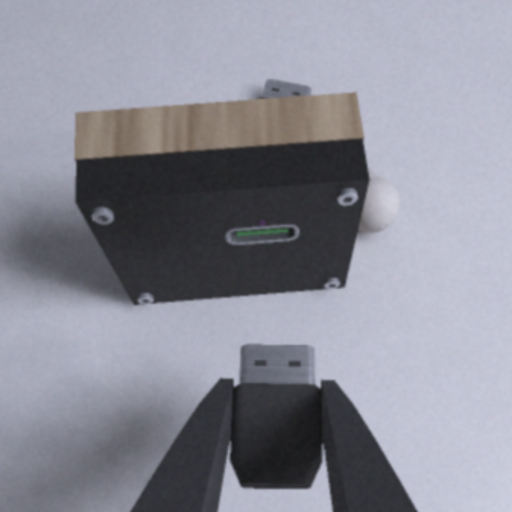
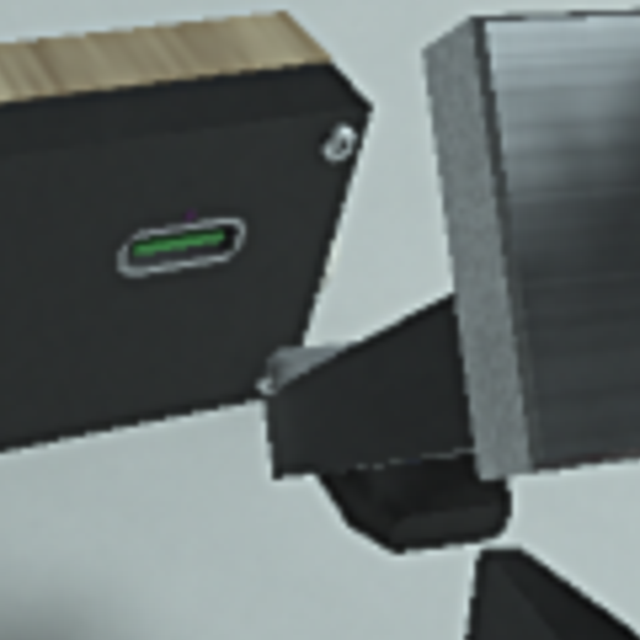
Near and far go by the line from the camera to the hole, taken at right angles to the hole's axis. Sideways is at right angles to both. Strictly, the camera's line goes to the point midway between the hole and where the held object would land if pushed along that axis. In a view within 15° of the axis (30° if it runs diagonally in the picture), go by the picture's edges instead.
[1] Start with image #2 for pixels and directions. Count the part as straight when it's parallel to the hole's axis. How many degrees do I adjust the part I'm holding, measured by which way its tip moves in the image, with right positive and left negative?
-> -2°
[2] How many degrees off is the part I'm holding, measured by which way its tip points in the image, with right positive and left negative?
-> 2°
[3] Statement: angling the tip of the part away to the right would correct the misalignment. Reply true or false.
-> false
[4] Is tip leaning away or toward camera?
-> away
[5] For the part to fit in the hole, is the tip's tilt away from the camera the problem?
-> Yes
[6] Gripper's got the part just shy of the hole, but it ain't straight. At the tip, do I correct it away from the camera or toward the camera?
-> Toward
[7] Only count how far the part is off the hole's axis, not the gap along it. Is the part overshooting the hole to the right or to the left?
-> right
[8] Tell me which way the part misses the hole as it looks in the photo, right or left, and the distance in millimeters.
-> Right, 7.0 millimeters
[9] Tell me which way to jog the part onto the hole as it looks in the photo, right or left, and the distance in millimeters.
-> Left, 7.0 millimeters
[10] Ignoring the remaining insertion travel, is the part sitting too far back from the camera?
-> No.
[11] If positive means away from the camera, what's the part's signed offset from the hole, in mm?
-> -7.0 mm
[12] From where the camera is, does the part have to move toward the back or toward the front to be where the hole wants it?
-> back
